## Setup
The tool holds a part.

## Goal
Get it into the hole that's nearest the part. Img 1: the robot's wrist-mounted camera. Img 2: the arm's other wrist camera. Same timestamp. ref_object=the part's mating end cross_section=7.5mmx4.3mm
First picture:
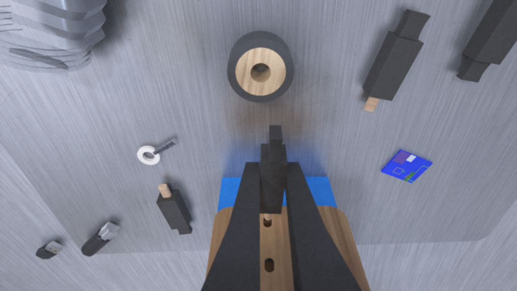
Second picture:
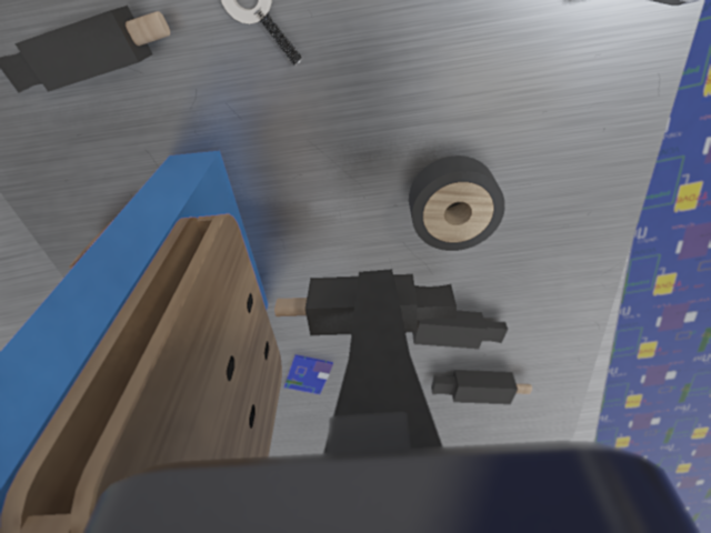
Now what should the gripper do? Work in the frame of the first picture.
Swing the part's tail end 2° left, pivoting on its tip. Shift the part 3.4 mm away from the camera. Then slide it straight in.
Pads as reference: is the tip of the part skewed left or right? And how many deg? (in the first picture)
Left, 2°
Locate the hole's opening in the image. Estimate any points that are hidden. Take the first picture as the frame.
[267, 221]
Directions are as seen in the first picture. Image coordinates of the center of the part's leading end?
[268, 215]
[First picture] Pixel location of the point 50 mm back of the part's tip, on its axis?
[273, 151]
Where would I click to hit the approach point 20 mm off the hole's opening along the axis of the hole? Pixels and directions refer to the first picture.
[268, 200]
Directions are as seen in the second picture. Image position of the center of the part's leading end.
[276, 307]
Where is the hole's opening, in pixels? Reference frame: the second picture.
[250, 303]
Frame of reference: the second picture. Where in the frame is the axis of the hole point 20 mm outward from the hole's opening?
[304, 298]
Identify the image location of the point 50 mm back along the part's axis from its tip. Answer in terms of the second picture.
[419, 302]
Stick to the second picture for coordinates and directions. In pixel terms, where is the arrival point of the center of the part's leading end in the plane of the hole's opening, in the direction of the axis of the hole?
[248, 309]
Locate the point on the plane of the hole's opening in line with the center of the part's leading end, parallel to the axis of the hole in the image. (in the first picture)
[267, 226]
